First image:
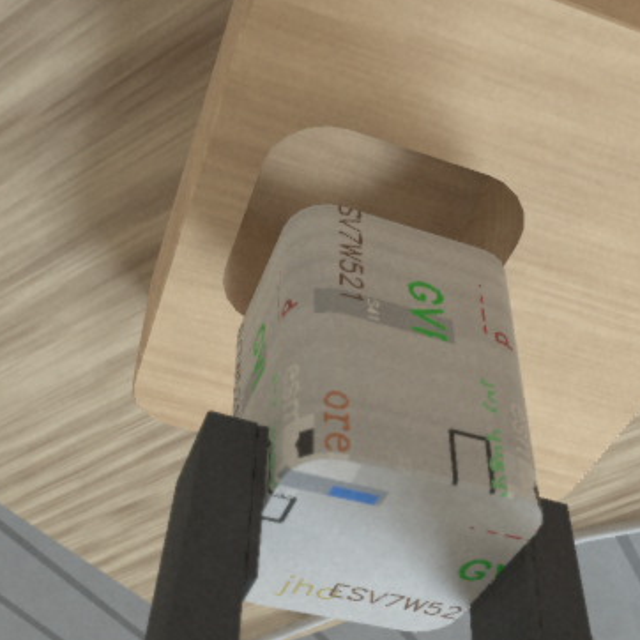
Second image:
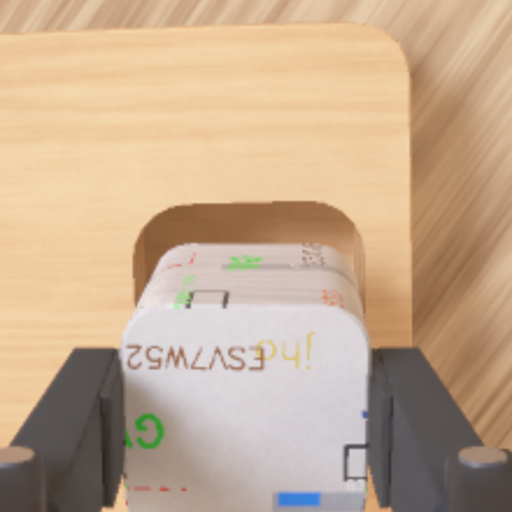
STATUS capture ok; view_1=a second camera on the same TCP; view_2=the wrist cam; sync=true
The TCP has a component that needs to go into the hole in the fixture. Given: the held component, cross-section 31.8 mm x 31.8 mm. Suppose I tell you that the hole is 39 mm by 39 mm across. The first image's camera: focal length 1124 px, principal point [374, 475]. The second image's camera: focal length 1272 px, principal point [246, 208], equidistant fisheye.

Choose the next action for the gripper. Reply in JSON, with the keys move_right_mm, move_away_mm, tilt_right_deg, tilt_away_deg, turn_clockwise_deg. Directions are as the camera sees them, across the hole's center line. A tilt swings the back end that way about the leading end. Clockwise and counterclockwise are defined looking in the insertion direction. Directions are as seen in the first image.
{"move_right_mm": 0.2, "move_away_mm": 1.1, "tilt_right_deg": -2, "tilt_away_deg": -1, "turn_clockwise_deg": -2}
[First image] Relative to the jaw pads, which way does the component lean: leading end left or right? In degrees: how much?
2 degrees left
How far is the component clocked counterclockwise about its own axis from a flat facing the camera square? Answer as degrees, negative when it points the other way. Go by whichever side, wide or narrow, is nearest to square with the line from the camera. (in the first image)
-24
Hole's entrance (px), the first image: [369, 256]
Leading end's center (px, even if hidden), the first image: [368, 308]
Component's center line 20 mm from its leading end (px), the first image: [372, 416]
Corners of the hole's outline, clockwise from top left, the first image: [282, 108], [548, 194], [438, 373], [209, 312]
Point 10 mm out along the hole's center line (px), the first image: [369, 302]
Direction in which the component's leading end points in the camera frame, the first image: [-0.03, -0.79, 0.61]
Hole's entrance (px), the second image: [250, 317]
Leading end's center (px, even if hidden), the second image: [254, 341]
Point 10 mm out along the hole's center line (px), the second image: [250, 332]
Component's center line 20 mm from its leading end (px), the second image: [250, 378]
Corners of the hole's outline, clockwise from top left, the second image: [129, 205], [364, 198], [366, 423], [140, 429]
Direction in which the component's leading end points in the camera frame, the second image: [0.03, -0.16, 0.99]
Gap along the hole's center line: 12.4 mm
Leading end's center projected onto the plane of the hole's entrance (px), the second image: [254, 322]
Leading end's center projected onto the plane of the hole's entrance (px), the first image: [368, 250]
